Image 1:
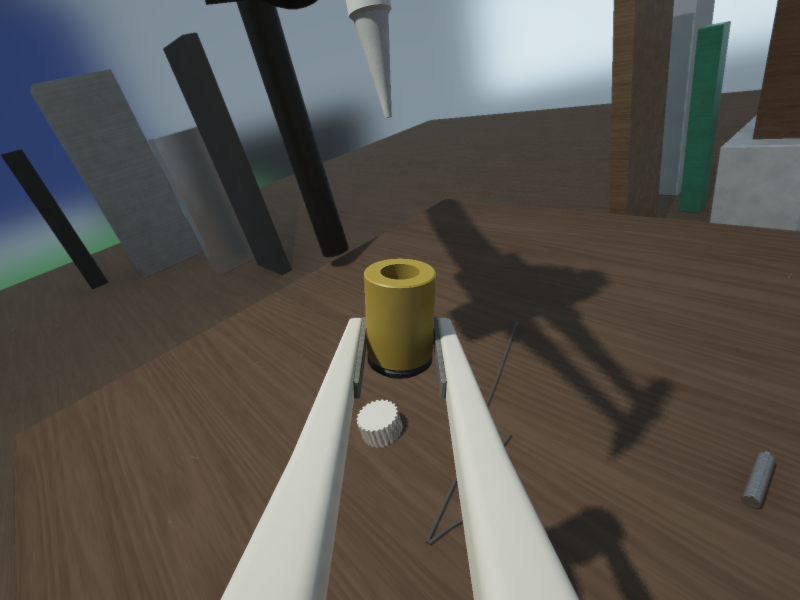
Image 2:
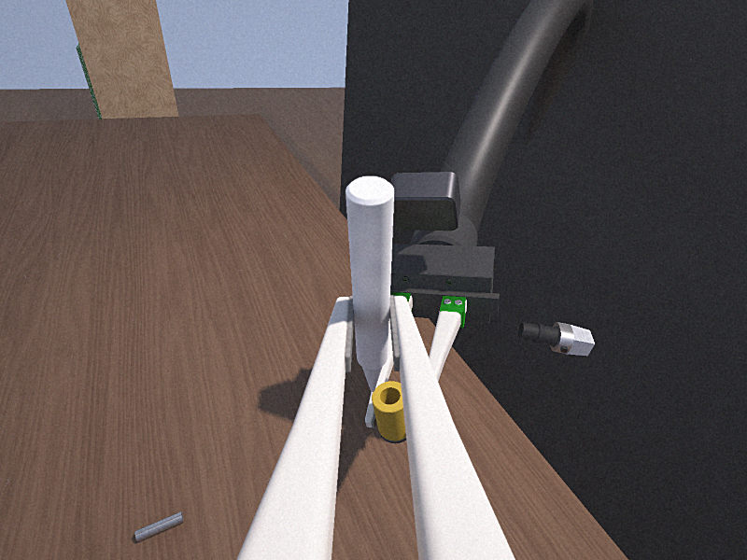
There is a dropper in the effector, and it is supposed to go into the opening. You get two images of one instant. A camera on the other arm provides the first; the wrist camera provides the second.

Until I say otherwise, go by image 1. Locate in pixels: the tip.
(388, 117)

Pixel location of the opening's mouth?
(399, 271)

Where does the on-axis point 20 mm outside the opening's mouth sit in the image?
(399, 202)

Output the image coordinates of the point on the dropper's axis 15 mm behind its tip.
(378, 61)

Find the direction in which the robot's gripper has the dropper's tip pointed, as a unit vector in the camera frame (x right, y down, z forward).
[0.18, 0.93, 0.32]

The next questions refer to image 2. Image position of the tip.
(372, 389)

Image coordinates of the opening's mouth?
(390, 395)

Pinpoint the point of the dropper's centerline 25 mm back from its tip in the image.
(372, 359)

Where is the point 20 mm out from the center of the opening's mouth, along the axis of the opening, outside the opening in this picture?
(385, 371)

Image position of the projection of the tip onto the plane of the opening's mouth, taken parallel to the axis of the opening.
(383, 439)

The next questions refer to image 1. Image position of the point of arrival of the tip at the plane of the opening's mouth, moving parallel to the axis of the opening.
(389, 241)

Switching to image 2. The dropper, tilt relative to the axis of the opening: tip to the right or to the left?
Left

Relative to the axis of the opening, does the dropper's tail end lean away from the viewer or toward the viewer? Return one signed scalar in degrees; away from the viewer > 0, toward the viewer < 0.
-11

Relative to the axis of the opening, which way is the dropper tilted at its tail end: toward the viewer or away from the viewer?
Toward

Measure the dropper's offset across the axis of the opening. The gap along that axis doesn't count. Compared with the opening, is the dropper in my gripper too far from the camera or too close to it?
It's too close to the camera.

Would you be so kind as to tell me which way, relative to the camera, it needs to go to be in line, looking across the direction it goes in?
Away from the camera

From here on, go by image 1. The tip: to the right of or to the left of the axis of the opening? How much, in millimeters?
3.1 mm left

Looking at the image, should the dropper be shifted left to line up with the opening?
No
